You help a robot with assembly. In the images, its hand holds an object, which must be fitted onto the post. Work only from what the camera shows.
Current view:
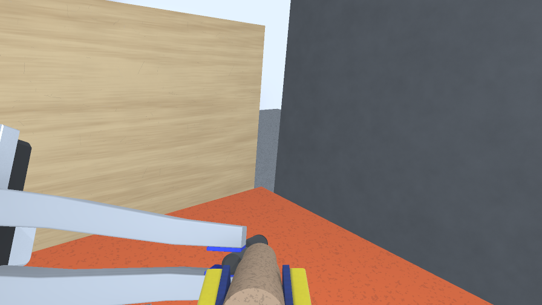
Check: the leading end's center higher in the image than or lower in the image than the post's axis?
Higher
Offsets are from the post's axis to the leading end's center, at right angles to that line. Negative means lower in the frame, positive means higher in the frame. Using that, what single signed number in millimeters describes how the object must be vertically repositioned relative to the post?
-2 mm
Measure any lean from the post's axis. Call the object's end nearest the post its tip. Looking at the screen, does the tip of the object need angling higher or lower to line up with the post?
Lower
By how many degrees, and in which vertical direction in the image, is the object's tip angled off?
6.1° up
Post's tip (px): (231, 264)
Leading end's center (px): (259, 260)
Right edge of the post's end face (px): (238, 264)
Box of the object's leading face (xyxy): [242, 242, 276, 277]
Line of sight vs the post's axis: 11.9 degrees
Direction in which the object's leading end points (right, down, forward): [-0.02, 0.10, 0.99]
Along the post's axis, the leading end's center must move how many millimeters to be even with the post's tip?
Can't tell exactly when looking along the axis: about 0 to 13 mm. A look from the side would settle it.
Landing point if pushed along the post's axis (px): (259, 259)
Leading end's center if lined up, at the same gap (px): (230, 265)
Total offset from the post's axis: 12 mm
